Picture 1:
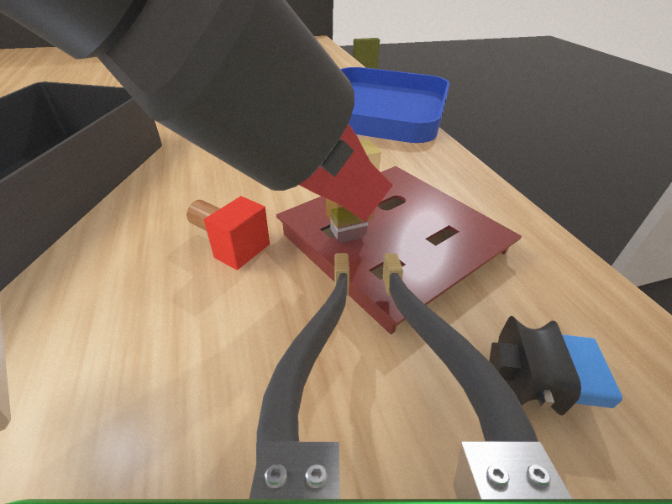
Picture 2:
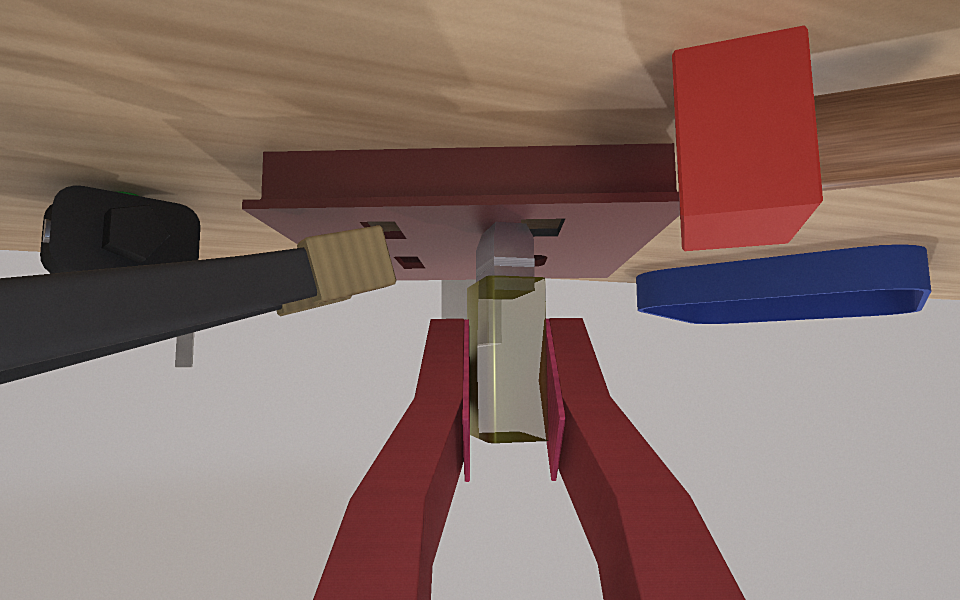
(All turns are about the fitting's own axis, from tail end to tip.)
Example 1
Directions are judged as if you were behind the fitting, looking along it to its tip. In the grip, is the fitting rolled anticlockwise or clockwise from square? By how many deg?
Clockwise, 14 degrees
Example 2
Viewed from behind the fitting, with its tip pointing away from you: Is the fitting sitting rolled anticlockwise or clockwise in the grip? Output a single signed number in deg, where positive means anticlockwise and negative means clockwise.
-14
